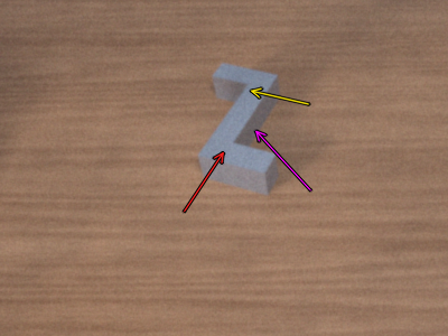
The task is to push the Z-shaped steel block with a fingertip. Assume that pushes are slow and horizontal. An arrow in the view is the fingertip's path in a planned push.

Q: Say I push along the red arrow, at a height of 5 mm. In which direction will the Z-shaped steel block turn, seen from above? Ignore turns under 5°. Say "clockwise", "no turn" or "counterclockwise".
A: no turn

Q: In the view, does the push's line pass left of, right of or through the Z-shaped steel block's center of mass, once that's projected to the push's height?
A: Through it

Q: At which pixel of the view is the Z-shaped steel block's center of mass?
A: (243, 123)

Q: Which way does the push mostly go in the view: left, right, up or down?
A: up

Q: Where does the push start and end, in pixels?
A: From (184, 211) to (222, 153)
